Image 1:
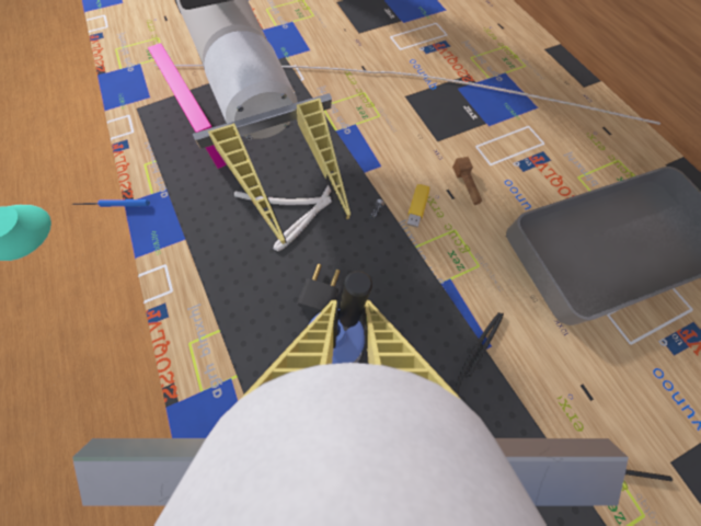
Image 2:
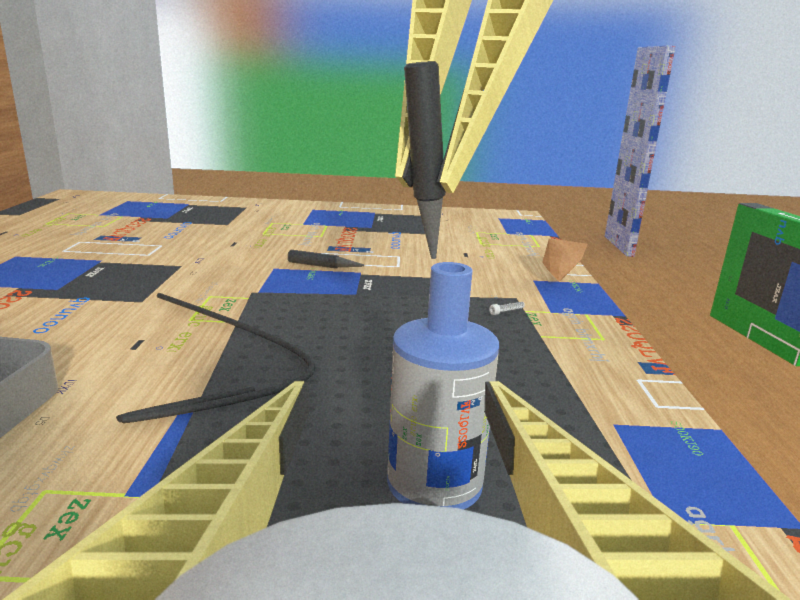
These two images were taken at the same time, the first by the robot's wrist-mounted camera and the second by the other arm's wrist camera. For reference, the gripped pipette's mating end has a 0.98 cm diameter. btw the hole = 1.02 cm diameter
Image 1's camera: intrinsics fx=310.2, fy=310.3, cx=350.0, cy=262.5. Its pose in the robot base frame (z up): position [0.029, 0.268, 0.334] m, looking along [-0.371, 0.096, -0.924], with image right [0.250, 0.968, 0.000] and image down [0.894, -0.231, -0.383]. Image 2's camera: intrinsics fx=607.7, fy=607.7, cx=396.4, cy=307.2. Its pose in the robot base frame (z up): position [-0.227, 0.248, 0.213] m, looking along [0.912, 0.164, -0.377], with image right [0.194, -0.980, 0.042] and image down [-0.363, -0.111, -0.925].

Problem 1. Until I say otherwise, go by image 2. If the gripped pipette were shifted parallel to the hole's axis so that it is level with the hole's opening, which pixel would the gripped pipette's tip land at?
(433, 264)

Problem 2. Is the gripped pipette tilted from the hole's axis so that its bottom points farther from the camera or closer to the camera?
farther

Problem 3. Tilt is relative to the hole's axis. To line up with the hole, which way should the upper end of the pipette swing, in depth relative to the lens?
Away from the lens

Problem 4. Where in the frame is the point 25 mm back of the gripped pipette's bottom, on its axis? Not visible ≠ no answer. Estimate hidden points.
(429, 194)

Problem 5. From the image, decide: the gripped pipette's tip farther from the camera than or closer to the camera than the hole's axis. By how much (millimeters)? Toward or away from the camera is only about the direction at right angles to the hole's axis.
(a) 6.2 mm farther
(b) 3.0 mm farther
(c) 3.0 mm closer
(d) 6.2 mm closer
b

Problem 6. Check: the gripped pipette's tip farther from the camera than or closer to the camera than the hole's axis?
farther

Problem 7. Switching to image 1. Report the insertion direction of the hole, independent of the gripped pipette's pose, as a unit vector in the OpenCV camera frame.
[0.00, 0.38, 0.92]

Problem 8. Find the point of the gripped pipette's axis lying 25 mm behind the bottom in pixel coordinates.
(348, 316)

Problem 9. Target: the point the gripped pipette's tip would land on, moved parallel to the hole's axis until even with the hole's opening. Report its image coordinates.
(345, 330)

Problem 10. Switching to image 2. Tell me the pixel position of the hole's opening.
(451, 268)

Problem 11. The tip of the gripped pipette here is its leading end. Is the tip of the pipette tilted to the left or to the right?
The tip is tilted to the right.

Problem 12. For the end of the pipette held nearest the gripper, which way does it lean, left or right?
left

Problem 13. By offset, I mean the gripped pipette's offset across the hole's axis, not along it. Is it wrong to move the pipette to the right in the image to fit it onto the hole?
No

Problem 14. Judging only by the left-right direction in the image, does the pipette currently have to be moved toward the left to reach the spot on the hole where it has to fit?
No

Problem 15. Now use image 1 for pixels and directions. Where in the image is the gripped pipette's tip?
(345, 329)

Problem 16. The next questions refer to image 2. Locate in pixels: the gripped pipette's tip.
(433, 258)

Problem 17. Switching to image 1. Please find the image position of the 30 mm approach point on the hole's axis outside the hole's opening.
(329, 319)

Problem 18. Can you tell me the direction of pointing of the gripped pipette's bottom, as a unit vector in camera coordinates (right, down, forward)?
[-0.10, 0.47, 0.88]

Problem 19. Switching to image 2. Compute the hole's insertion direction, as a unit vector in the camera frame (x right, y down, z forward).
[-0.04, 0.93, 0.38]

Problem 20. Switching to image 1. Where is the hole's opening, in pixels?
(332, 329)

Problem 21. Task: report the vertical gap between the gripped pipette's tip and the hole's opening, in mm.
2.5

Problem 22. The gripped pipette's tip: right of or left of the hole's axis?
right

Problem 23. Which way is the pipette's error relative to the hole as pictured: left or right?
Right
